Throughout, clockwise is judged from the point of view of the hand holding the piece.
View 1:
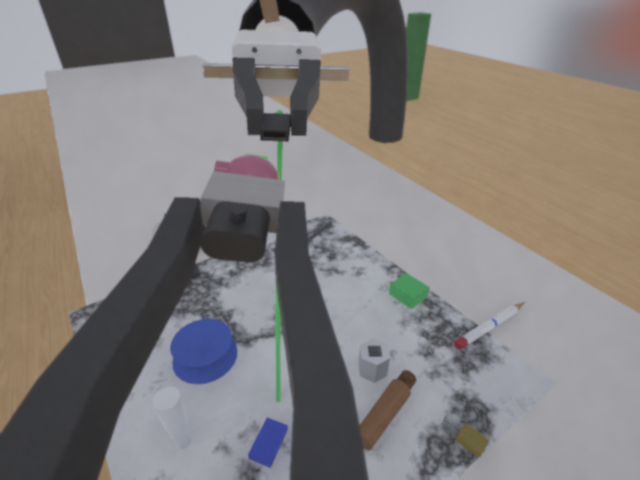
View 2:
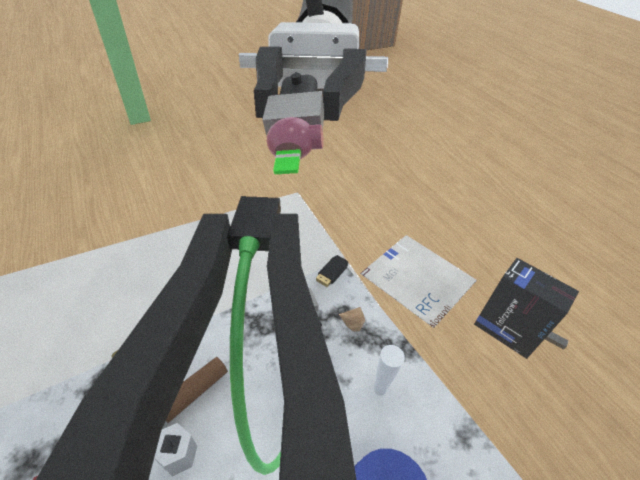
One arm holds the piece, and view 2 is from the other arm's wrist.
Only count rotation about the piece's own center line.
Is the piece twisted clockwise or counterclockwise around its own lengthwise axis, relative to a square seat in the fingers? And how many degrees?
Clockwise, 7°
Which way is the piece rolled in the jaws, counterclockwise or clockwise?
Clockwise
